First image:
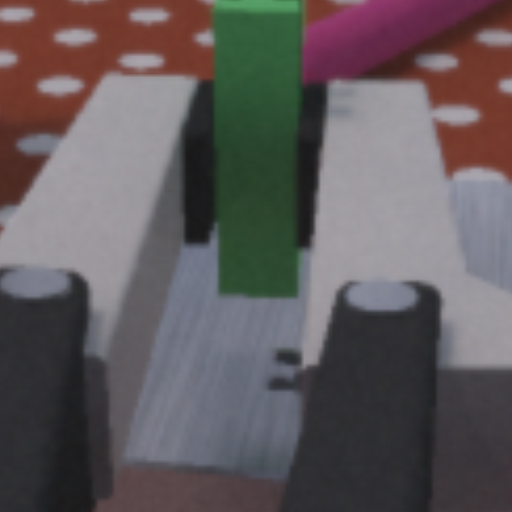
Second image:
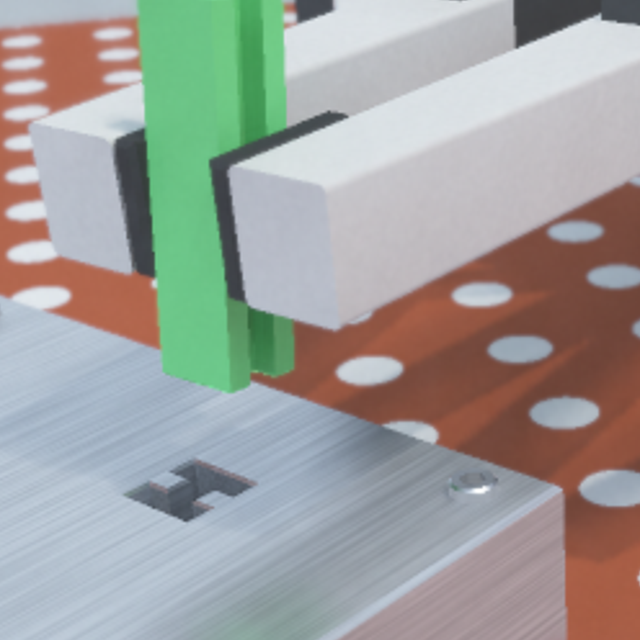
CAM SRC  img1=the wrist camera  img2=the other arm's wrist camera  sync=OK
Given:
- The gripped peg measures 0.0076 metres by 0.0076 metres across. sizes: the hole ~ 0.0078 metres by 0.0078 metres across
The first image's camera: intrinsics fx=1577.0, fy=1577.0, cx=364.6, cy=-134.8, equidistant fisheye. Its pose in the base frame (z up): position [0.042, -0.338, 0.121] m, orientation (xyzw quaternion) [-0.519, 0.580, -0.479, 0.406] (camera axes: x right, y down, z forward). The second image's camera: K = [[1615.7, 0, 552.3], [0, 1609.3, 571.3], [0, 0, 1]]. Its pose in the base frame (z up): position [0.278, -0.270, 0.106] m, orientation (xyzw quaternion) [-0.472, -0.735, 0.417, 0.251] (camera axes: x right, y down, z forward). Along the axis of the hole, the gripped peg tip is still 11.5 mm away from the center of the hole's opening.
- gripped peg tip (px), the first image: [261, 276]
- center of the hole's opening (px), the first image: [310, 371]
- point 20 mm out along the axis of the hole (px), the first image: [313, 192]
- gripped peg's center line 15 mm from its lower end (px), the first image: [259, 142]
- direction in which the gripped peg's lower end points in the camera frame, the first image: [-0.02, 0.95, 0.32]
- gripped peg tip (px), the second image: [229, 373]
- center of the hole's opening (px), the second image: [190, 489]
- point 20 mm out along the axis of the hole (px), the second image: [155, 272]
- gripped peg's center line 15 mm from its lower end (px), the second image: [220, 192]
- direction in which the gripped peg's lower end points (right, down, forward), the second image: [-0.04, 0.89, 0.44]
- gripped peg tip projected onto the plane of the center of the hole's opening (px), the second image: [246, 494]
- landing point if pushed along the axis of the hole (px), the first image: [261, 377]

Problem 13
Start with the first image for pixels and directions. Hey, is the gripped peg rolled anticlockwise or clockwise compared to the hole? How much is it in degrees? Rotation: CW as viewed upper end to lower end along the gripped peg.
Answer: 4° anticlockwise

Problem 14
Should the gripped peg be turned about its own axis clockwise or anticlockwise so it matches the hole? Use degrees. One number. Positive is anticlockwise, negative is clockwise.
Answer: -4

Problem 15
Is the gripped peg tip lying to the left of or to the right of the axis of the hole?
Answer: left

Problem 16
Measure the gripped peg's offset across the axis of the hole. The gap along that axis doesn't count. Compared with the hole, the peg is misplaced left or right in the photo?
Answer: Left

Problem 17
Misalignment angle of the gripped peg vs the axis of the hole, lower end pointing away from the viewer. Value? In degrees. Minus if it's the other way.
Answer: 7

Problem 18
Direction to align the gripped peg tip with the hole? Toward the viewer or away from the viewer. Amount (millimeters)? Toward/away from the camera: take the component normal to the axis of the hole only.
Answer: 1 mm away

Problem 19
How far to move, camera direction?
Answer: 1 mm away from the camera.
